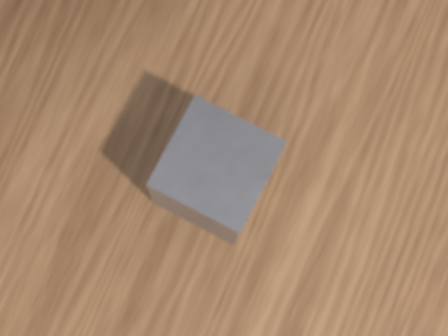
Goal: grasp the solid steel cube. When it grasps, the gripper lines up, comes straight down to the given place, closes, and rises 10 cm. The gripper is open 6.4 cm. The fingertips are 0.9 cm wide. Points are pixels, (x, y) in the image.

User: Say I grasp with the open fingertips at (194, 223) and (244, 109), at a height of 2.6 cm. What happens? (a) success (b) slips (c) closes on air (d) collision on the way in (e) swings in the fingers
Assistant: a
